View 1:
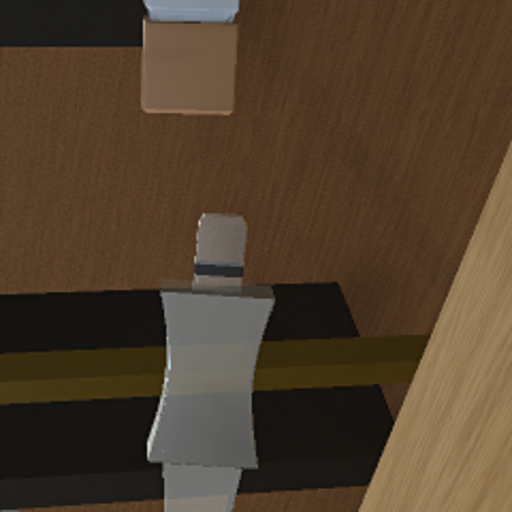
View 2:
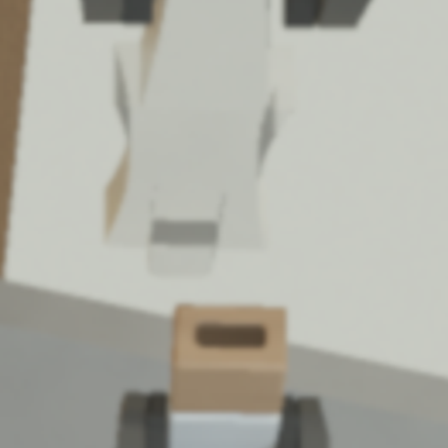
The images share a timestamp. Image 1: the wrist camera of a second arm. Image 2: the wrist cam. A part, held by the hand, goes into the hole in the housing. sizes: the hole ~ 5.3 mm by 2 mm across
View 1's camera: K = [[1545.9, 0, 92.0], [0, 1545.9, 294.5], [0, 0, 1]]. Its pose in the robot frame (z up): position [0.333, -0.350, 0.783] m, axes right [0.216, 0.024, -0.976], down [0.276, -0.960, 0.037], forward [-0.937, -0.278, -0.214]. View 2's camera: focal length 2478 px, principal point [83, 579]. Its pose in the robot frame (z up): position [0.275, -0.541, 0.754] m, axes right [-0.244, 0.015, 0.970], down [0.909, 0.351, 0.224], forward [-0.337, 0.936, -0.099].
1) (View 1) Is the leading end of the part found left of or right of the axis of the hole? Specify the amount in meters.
Right, 0.0040 m

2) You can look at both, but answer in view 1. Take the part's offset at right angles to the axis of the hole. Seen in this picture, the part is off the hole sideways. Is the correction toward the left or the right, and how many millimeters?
Toward the left, 4.0 mm

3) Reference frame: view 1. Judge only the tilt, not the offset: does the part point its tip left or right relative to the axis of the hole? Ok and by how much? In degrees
Right, 2.2°

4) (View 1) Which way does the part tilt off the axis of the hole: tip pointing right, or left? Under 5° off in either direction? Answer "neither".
neither
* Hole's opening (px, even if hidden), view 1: [186, 109]
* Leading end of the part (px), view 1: [223, 215]
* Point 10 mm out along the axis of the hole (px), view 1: [181, 212]
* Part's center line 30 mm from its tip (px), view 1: [197, 500]
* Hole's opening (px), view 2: [230, 334]
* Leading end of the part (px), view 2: [179, 270]
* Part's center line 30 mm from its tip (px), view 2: [210, 29]
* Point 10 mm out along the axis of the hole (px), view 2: [236, 271]
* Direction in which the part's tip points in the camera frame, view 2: [-0.03, 0.36, 0.93]
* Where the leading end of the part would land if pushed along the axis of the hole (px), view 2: [176, 334]
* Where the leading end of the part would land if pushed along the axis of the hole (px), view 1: [229, 111]

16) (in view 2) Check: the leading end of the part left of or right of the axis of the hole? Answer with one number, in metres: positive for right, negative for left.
-0.0040
